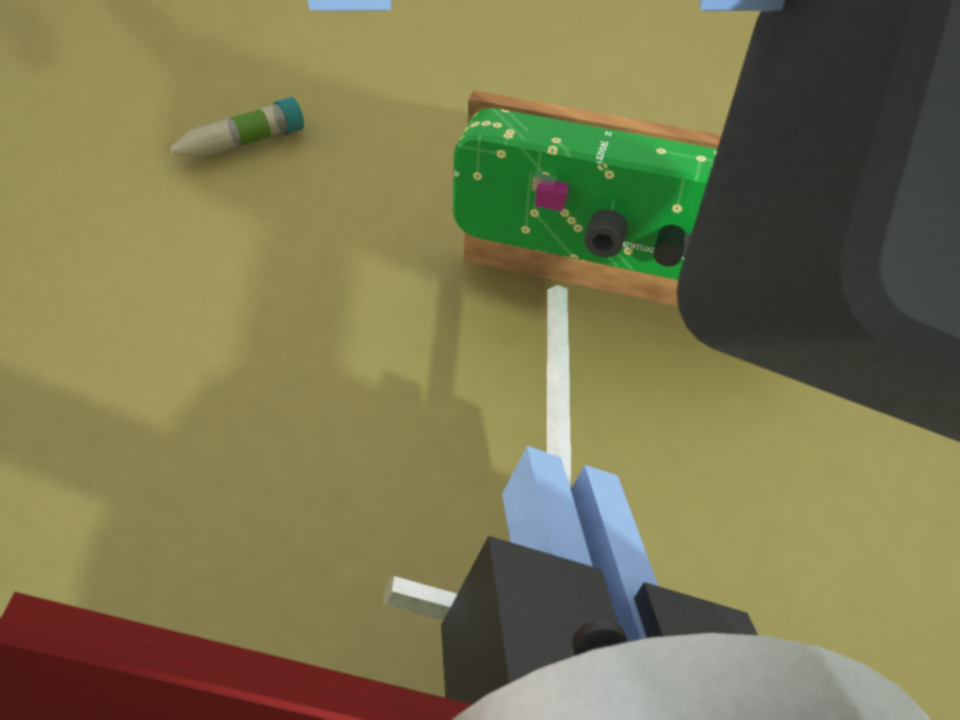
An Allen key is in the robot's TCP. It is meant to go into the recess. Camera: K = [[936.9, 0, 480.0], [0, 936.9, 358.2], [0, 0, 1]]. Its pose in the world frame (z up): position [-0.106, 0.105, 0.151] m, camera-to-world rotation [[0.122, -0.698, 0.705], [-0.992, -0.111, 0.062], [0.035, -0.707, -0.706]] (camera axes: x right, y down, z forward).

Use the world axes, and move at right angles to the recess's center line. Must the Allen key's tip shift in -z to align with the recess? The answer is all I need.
Yes
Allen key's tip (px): [557, 292]
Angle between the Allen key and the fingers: 19.1°
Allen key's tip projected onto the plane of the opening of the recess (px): [579, 233]

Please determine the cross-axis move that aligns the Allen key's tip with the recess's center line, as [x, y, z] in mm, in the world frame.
[-0.9, -5.2, -1.2]
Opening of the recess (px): [602, 242]

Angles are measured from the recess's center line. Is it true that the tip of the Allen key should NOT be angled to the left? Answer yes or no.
yes

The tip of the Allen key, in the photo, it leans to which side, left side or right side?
left

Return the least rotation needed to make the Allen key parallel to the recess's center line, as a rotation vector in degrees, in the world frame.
[0, 0, -13]

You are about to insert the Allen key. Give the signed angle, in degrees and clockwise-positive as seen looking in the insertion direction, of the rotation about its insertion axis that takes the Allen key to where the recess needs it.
-21.8°

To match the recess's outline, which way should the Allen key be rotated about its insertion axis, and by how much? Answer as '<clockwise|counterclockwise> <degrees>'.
counterclockwise 21.8

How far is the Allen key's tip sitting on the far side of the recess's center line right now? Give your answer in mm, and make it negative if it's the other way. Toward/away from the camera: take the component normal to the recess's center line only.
-0.4
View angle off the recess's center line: 37.5°
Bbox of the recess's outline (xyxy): [592, 233, 613, 251]
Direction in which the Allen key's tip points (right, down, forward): [0.05, -0.71, 0.70]
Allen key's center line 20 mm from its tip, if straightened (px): [533, 360]

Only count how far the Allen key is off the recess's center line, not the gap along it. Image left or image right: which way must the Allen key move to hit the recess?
Image right

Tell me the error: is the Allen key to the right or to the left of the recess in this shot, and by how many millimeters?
To the left, 5.4 millimeters
